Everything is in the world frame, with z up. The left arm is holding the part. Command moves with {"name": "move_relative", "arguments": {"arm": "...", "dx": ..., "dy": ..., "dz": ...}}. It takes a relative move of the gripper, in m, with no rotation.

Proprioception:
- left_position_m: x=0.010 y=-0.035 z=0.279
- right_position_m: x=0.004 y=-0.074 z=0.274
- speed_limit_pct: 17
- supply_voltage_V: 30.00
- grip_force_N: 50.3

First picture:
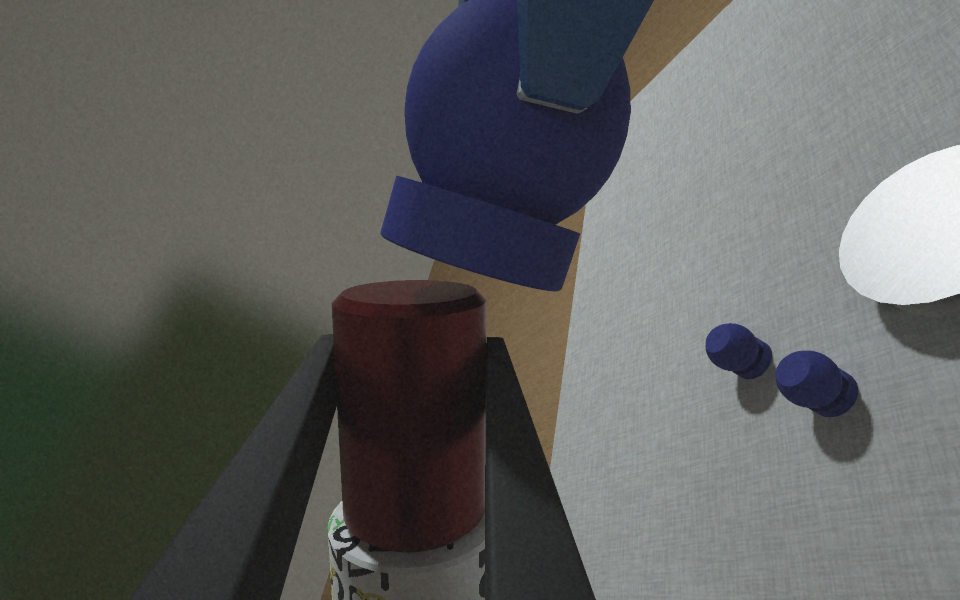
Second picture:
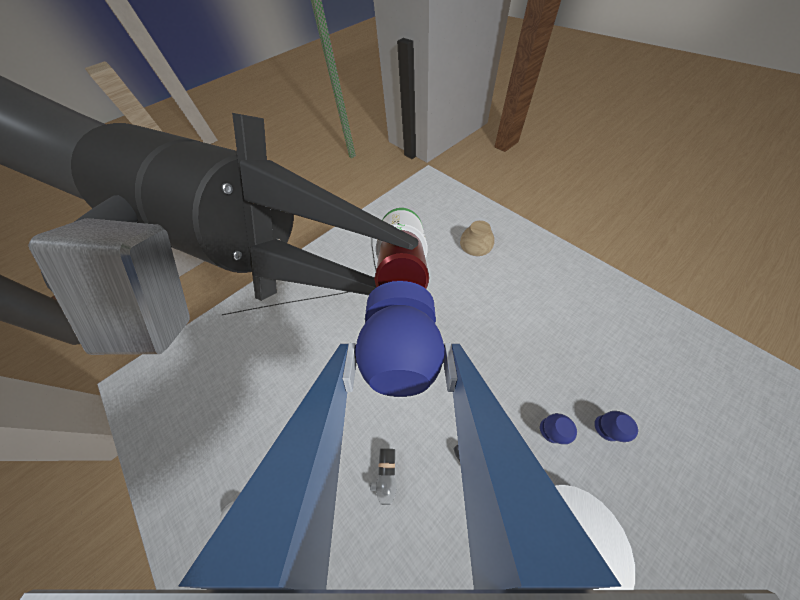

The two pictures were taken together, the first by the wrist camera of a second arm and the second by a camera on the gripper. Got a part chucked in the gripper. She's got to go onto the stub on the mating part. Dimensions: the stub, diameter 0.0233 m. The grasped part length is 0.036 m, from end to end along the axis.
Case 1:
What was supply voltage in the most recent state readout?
30.00 V
